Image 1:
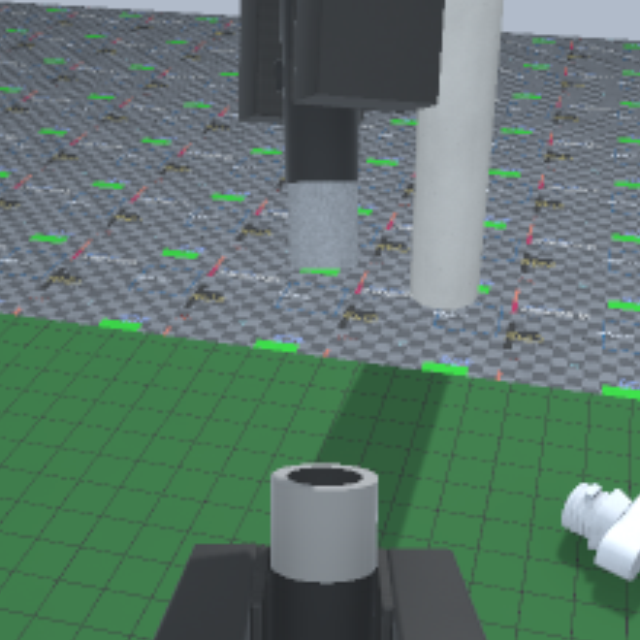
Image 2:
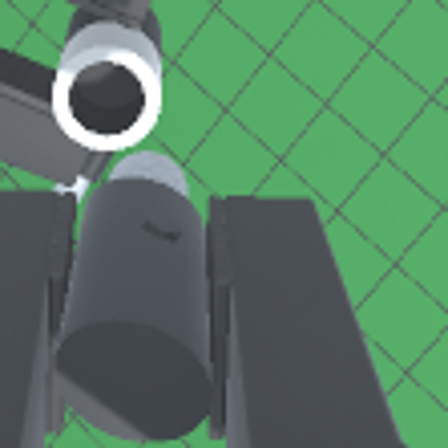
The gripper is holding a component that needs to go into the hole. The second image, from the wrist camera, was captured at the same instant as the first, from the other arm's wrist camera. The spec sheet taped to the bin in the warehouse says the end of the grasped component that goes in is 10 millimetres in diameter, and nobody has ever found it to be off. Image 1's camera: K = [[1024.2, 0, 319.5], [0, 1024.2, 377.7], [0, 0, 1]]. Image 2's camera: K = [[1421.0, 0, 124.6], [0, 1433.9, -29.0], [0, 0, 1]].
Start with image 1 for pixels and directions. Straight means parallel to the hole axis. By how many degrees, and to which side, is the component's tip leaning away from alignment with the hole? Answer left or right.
2 degrees, right
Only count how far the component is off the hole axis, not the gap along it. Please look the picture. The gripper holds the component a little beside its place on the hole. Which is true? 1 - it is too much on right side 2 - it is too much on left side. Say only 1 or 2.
2
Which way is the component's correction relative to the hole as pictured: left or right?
Right
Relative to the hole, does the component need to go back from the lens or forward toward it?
Forward toward the lens, 6.4 mm.
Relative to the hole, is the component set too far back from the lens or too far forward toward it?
Too far back from the lens, 6.4 mm.
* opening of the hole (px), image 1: [324, 476]
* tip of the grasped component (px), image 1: [324, 267]
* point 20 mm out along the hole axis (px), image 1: [327, 339]
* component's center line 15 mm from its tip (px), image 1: [322, 163]
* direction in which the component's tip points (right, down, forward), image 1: [0.02, 0.98, 0.18]
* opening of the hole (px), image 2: [106, 98]
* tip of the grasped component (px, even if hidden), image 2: [147, 189]
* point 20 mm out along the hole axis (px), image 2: [100, 147]
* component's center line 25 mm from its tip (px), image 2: [141, 267]
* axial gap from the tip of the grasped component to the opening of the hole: 3.00 cm
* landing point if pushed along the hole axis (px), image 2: [149, 110]
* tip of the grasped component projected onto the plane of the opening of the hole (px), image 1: [320, 465]
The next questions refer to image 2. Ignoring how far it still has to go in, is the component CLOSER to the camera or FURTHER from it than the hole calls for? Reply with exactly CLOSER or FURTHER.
FURTHER
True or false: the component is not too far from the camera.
False
